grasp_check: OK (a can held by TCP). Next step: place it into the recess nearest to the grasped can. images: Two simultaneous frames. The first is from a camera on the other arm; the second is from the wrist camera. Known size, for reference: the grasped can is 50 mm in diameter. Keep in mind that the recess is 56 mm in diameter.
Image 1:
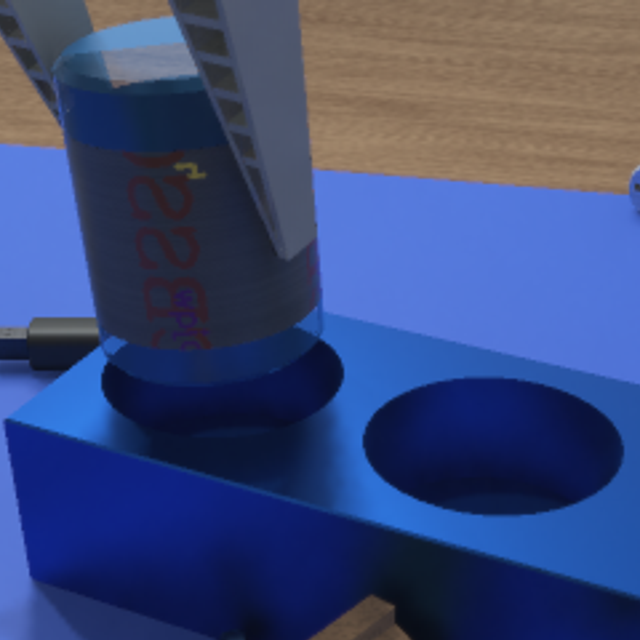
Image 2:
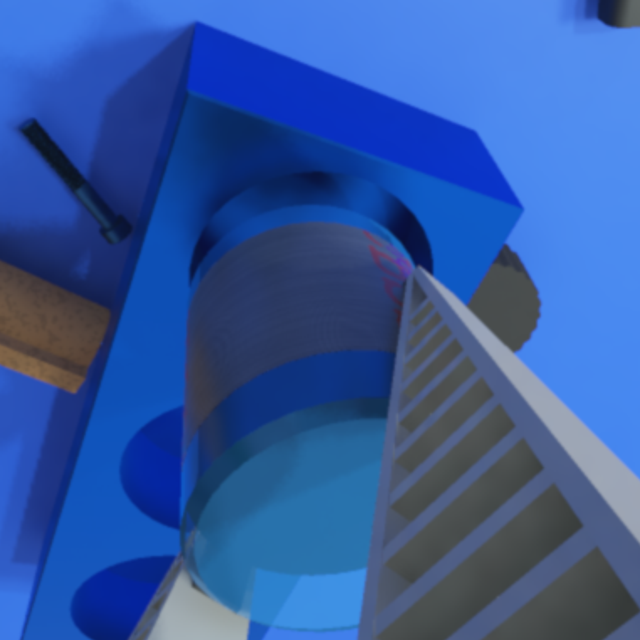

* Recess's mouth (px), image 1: [222, 373]
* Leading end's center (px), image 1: [214, 338]
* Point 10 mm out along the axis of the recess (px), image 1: [220, 334]
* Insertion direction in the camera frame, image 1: [0.00, 0.78, 0.63]
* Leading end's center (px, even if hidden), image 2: [306, 306]
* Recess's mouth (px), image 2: [314, 282]
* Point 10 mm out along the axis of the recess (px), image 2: [318, 308]
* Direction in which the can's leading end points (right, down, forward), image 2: [-0.20, -0.55, 0.81]
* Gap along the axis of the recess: 10.3 mm
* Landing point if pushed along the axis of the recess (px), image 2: [302, 279]
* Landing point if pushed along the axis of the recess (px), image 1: [216, 379]
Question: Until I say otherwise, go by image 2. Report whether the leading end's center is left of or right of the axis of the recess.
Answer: Left
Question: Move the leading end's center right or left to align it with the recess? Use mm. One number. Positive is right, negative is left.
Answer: 2.6
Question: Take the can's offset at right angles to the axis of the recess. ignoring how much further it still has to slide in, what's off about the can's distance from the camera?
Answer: it's too close
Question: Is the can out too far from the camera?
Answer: No
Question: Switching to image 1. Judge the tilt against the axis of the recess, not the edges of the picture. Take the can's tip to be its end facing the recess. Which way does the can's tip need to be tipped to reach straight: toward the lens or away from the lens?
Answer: Away from the lens, by 3°.
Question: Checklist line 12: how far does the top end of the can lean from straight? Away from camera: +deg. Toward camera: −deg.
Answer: 3°
